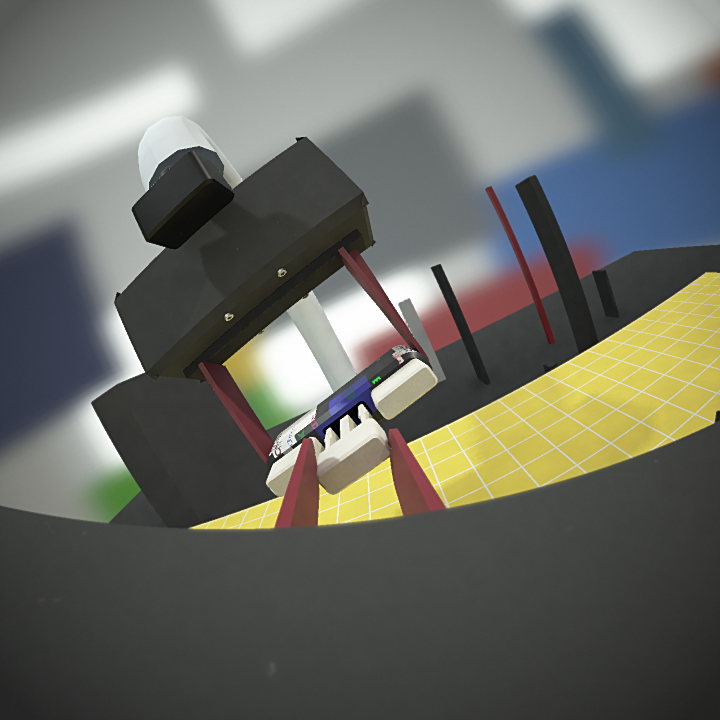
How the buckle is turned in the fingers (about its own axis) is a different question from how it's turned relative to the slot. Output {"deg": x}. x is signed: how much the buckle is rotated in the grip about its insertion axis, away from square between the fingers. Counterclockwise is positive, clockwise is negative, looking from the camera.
{"deg": 32}
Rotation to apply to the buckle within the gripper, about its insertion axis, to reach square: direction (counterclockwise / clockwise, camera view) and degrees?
clockwise, 32°
